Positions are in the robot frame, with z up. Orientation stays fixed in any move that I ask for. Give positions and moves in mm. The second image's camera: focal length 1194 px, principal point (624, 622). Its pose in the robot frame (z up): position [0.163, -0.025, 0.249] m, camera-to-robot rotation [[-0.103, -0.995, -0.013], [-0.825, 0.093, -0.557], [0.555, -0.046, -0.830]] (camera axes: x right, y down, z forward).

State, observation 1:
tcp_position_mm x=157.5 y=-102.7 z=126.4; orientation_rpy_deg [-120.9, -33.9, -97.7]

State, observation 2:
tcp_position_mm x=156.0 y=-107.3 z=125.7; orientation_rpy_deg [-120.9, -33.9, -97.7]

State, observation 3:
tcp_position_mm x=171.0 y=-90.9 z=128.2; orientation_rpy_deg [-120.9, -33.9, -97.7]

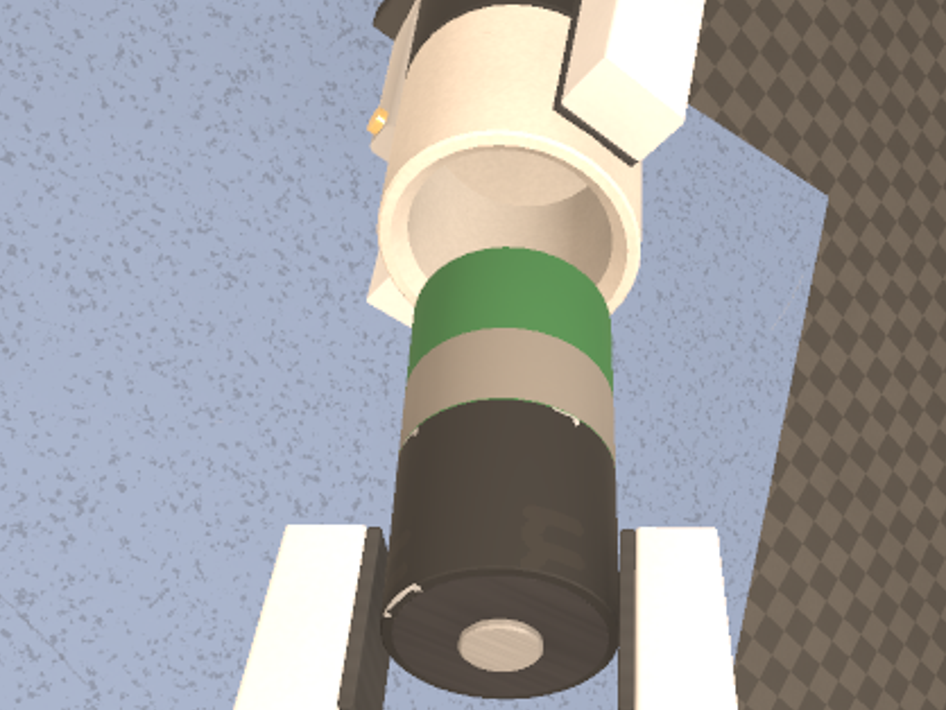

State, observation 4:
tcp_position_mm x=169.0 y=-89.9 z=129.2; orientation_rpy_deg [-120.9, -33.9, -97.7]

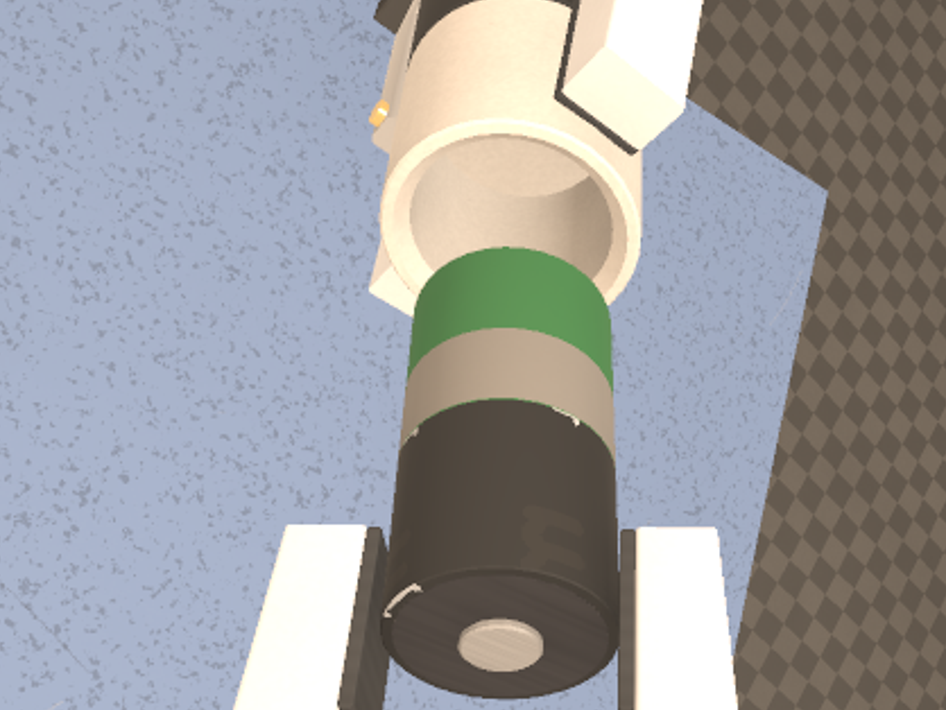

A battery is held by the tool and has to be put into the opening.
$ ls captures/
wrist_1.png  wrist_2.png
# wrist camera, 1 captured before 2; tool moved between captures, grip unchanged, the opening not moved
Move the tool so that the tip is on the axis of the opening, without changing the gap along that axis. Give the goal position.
x=172.3 y=-87.2 z=132.9

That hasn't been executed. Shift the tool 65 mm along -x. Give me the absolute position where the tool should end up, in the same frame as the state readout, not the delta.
x=104.0 y=-89.9 z=129.2
